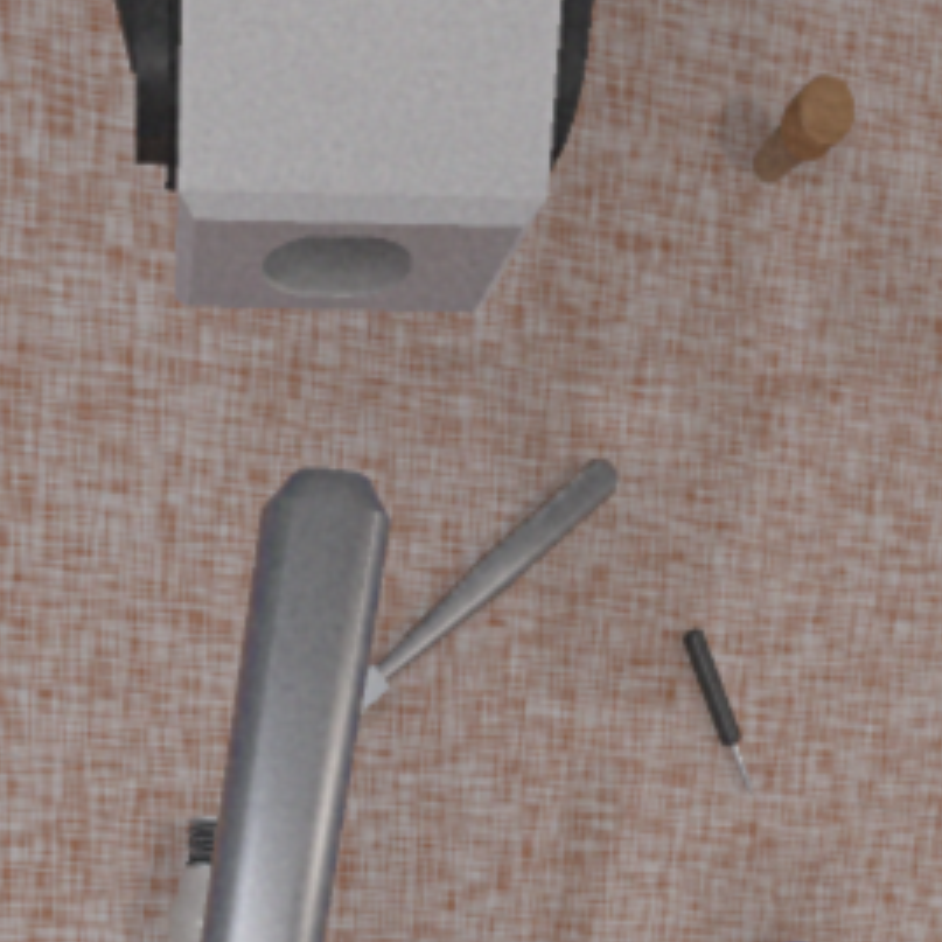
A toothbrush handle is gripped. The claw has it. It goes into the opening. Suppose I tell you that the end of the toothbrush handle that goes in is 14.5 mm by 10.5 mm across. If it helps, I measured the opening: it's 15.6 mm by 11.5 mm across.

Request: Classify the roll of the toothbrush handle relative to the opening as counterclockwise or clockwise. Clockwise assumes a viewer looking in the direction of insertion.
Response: counterclockwise

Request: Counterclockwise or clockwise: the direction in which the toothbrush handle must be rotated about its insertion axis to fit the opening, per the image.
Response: clockwise

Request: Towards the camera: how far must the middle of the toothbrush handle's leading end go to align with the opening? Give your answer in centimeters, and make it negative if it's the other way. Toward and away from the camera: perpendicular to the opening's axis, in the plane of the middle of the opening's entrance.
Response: 0.4

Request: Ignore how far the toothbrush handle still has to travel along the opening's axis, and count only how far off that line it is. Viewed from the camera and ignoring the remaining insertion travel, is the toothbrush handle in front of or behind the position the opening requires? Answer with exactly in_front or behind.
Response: behind

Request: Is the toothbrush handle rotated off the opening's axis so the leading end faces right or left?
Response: right

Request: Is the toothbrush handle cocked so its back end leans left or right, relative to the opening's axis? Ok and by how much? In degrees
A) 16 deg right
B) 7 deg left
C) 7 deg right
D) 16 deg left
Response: B

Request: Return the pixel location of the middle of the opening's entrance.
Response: (336, 267)

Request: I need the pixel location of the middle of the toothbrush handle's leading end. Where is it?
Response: (331, 479)

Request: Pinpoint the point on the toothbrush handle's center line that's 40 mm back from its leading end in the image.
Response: (276, 844)

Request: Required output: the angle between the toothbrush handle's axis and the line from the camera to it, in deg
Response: 71 deg

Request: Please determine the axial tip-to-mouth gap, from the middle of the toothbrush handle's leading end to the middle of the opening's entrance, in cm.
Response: 1.9 cm

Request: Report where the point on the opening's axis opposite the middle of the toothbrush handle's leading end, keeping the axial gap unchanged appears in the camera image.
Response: (328, 465)

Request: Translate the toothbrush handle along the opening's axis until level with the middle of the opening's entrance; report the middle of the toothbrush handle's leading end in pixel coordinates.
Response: (339, 289)

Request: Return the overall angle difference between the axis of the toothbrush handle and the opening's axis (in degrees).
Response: 7 deg

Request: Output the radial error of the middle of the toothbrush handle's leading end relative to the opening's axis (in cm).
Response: 0.4 cm
